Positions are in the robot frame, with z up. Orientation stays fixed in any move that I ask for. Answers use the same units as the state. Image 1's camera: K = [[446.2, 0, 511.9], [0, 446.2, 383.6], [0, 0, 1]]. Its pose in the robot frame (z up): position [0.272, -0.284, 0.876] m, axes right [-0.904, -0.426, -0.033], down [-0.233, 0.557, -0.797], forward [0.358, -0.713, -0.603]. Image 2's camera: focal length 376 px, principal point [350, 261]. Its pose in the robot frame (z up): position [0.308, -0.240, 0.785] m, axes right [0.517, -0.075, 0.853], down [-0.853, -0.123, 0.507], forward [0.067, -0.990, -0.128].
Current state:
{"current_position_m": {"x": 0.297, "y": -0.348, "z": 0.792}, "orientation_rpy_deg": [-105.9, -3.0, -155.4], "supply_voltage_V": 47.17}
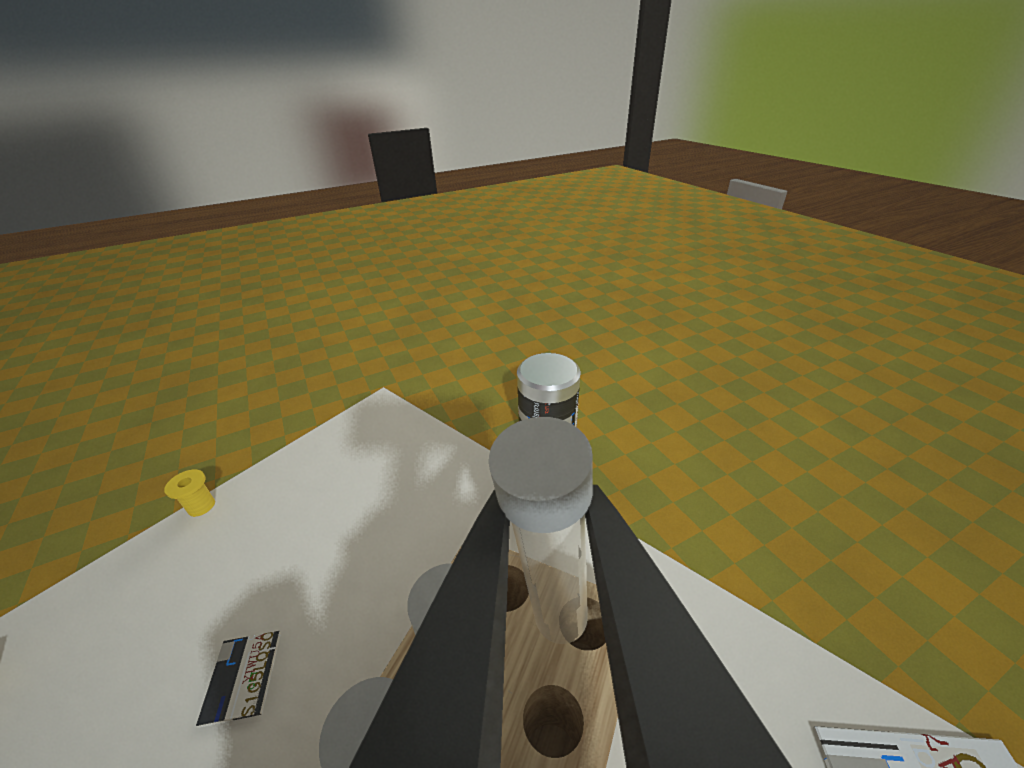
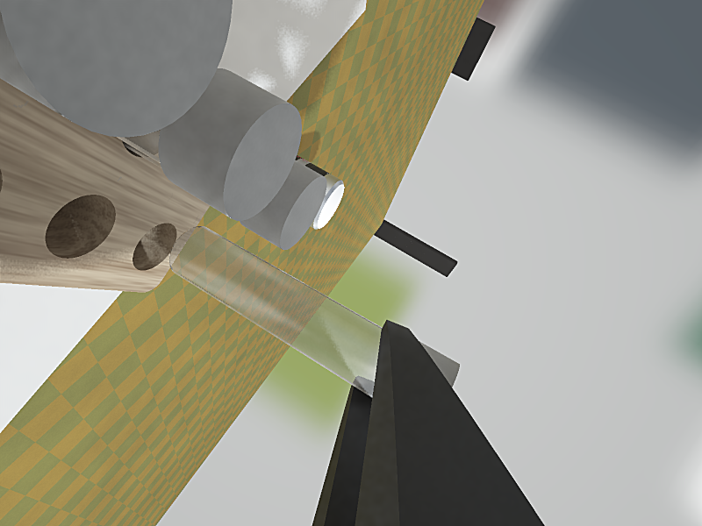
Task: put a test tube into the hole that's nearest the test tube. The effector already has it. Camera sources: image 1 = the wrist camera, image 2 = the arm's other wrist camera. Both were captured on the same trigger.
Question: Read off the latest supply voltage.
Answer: 47.17 V
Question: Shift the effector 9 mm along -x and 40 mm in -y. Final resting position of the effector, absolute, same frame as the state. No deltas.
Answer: {"x": 0.288, "y": -0.388, "z": 0.792}
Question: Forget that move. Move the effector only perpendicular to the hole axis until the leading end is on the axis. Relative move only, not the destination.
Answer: {"x": -0.007, "y": -0.008, "z": 0.000}
